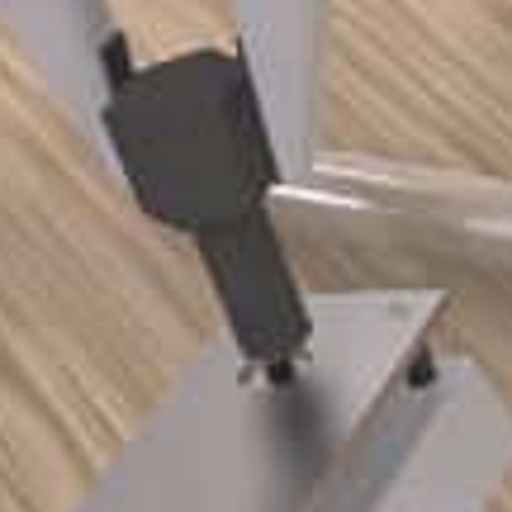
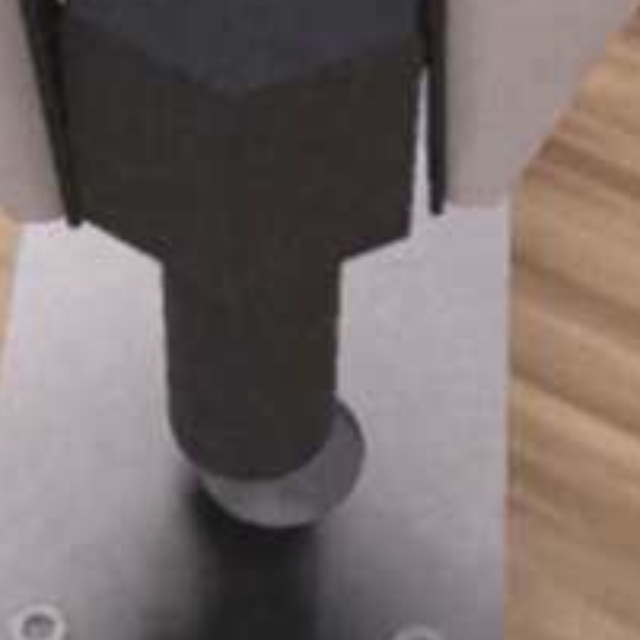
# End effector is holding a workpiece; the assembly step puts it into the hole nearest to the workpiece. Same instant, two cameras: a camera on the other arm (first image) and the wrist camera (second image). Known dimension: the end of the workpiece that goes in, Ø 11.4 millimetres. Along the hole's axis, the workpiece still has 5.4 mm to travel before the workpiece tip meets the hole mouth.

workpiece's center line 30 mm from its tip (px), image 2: (250, 118)
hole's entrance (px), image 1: (275, 367)
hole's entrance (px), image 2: (280, 449)
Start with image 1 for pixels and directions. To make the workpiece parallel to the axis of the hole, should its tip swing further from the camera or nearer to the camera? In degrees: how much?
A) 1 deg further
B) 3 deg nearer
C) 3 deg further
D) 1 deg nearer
B
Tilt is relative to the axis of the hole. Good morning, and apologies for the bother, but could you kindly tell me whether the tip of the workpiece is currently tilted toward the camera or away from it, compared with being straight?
Away
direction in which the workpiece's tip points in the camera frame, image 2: [-0.03, 0.67, 0.74]
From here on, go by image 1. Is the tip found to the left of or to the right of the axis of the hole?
right
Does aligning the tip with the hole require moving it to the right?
no
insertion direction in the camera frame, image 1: [0.29, 0.86, 0.43]
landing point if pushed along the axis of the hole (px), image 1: (286, 367)
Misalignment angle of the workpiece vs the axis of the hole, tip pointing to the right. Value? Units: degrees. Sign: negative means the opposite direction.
2
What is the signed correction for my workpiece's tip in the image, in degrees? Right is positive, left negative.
-2°
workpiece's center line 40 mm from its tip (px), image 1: (184, 108)
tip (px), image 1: (276, 337)
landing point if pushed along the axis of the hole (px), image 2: (251, 449)
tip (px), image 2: (251, 410)
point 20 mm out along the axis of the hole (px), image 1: (234, 254)
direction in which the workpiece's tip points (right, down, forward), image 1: [0.31, 0.82, 0.48]
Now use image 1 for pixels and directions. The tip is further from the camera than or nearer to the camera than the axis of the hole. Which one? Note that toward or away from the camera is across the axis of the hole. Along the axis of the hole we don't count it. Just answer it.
nearer
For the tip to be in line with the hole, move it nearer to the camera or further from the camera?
further
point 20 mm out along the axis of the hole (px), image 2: (282, 291)
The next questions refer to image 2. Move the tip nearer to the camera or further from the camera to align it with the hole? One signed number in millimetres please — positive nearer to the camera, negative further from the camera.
0.0
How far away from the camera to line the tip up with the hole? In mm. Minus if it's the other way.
0.0
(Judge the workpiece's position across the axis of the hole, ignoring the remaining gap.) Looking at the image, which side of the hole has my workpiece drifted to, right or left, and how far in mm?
Left, 2.0 mm
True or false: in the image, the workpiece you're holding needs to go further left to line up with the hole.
False
